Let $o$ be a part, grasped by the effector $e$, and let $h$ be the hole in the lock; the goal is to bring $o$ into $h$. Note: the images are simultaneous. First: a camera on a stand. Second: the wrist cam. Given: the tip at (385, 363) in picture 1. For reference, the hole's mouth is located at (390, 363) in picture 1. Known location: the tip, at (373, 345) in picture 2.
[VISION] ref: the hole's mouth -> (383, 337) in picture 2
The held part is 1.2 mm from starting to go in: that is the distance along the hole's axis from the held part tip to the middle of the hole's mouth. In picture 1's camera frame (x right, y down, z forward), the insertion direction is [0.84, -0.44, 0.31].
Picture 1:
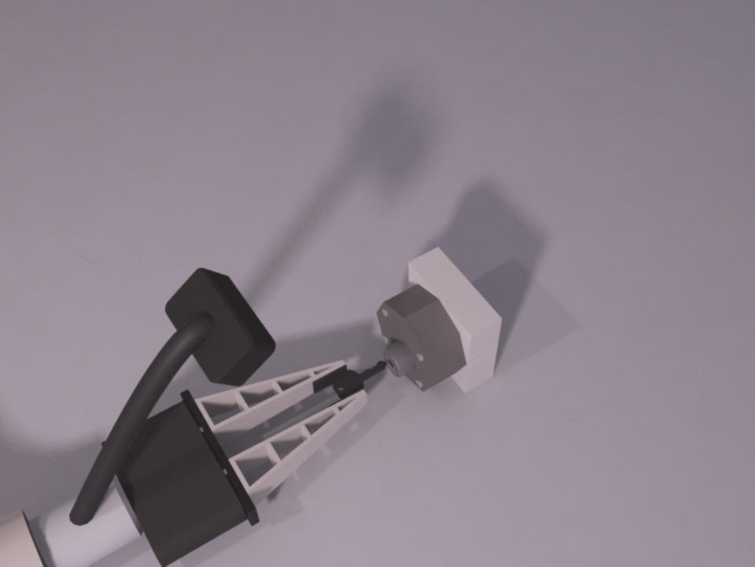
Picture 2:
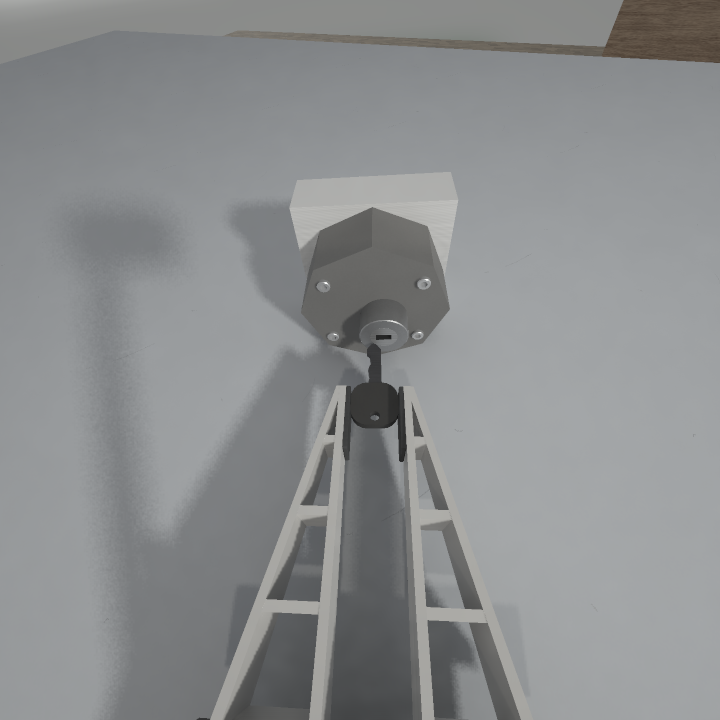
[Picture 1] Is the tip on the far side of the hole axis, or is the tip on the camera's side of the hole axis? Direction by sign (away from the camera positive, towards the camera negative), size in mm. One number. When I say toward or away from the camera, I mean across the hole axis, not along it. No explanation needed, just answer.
+6.2

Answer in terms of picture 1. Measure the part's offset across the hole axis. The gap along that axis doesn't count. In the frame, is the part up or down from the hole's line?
It's up from the line in the frame.

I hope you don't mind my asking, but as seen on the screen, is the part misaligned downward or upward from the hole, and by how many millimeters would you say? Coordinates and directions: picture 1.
Upward, 2.0 mm
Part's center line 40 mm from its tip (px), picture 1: (336, 391)
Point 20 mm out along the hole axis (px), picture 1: (365, 377)
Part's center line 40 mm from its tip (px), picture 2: (374, 426)
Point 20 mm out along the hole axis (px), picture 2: (384, 374)
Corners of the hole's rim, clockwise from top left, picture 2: (375, 335), (391, 334), (391, 339), (376, 339)
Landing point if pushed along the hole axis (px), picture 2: (373, 343)
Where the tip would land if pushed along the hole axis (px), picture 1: (387, 362)
